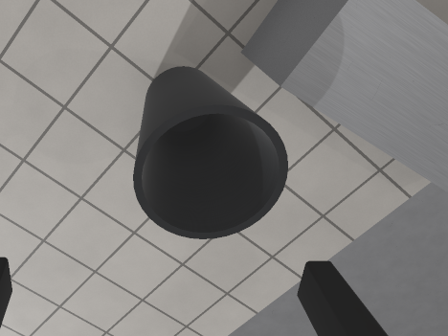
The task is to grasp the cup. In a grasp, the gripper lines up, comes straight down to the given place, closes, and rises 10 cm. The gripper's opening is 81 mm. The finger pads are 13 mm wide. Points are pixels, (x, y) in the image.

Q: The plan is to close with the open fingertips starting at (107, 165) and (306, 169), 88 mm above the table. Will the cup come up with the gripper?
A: Yes.
